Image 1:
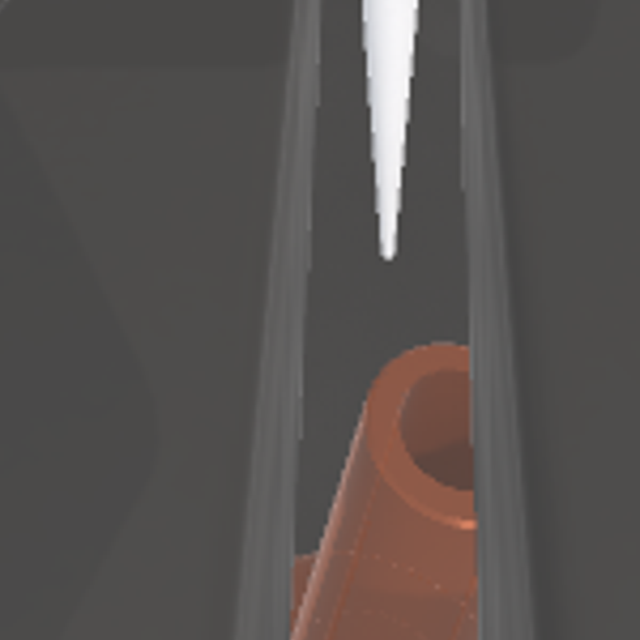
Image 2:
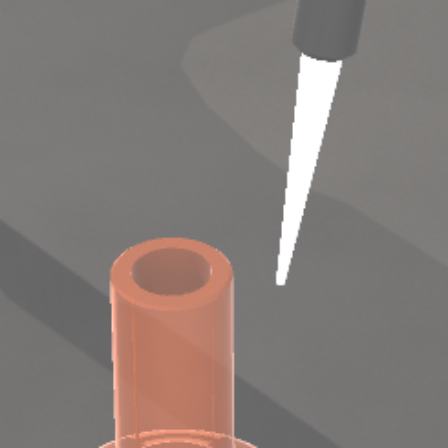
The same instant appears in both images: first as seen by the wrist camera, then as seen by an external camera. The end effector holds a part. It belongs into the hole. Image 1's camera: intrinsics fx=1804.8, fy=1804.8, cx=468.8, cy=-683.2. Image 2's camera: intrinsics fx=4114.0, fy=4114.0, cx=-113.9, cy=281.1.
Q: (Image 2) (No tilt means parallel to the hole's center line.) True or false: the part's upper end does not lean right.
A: false
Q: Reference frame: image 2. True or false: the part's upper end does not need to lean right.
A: true
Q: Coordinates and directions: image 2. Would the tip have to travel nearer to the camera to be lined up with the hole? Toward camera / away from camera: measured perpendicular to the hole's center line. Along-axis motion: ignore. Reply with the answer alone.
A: no
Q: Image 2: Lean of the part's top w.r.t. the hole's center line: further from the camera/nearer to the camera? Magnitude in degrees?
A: further, 8 deg
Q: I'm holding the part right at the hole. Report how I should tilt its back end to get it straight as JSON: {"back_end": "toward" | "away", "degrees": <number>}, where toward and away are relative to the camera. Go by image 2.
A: {"back_end": "toward", "degrees": 8}
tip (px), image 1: (387, 253)
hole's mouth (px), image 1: (461, 428)
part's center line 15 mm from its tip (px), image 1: (388, 118)
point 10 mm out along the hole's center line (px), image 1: (492, 338)
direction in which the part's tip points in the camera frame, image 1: [-0.02, 0.93, 0.36]
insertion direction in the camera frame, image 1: [-0.24, 0.91, 0.34]
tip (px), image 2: (280, 283)
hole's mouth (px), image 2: (171, 271)
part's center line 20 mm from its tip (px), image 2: (306, 142)
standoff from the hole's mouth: 2 mm
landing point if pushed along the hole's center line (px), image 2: (280, 297)
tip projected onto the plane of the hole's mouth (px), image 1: (381, 273)
